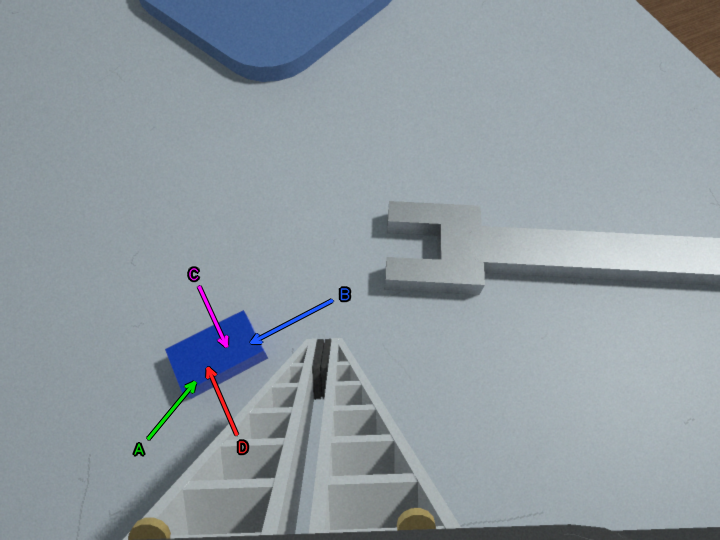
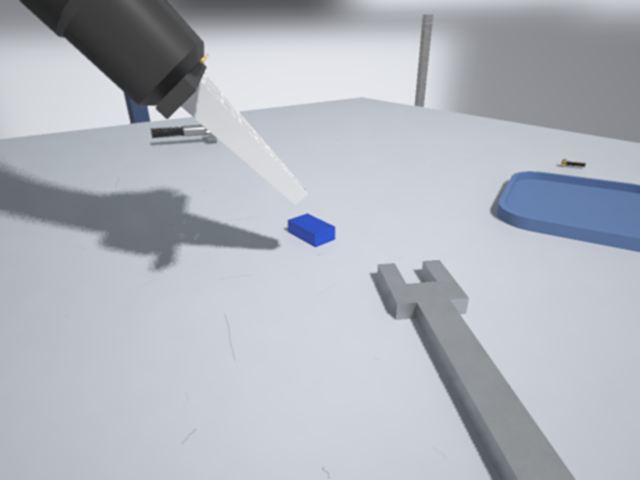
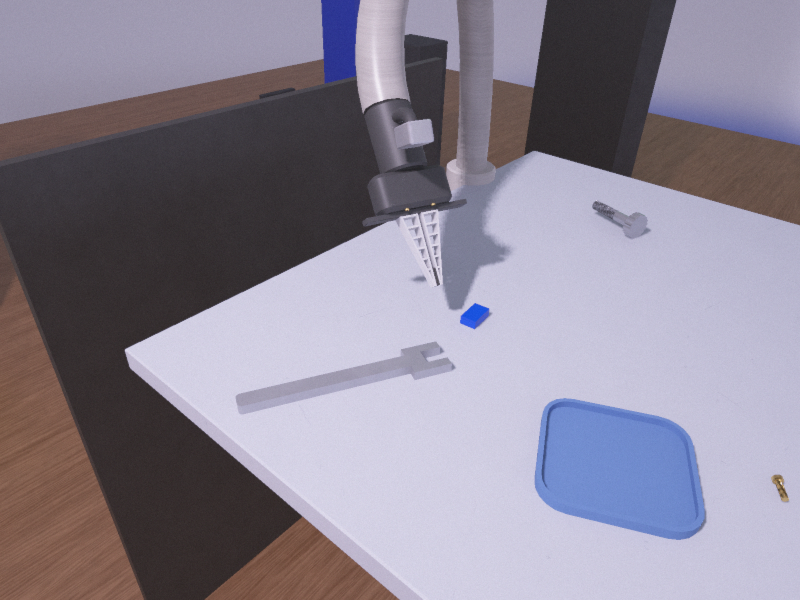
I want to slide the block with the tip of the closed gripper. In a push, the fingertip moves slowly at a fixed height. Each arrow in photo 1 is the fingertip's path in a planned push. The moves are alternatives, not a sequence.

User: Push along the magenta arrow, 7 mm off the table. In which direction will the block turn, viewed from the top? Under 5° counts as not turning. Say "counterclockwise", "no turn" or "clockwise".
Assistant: clockwise

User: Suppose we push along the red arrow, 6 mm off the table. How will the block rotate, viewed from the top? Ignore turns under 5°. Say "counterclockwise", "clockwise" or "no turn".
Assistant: clockwise
